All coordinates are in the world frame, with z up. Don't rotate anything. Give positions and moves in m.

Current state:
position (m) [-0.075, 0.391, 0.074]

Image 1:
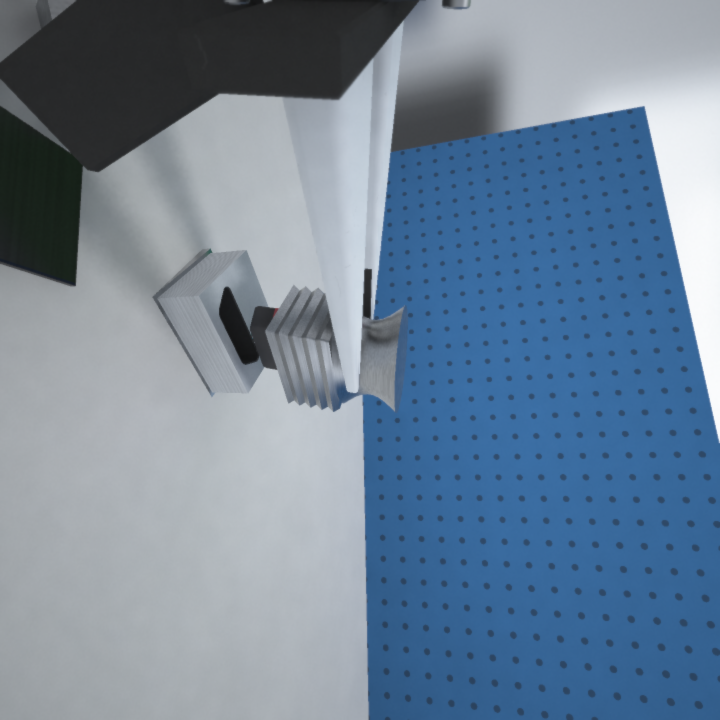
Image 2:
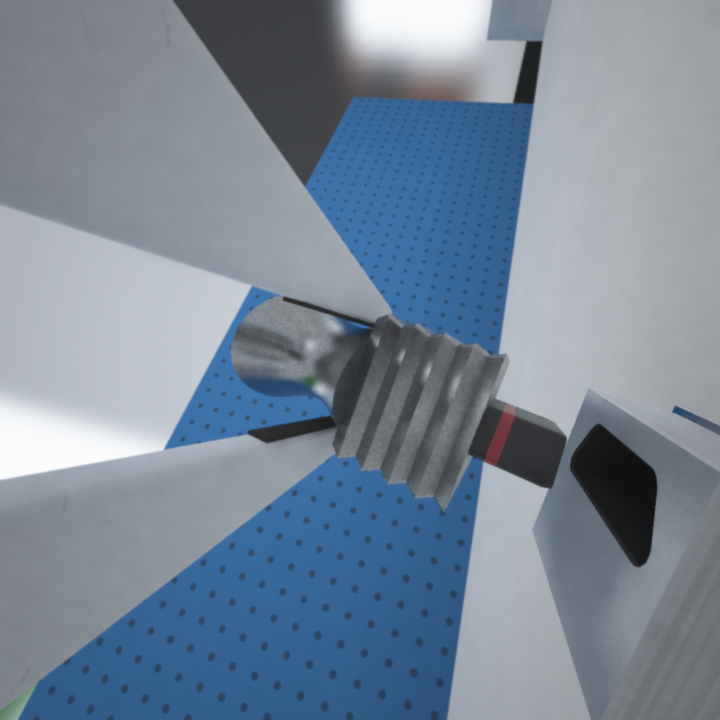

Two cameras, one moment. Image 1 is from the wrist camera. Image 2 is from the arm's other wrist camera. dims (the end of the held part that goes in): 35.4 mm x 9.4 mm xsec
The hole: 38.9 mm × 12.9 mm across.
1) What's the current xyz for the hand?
[-0.075, 0.391, 0.074]
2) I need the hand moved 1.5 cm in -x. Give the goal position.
[-0.090, 0.391, 0.074]
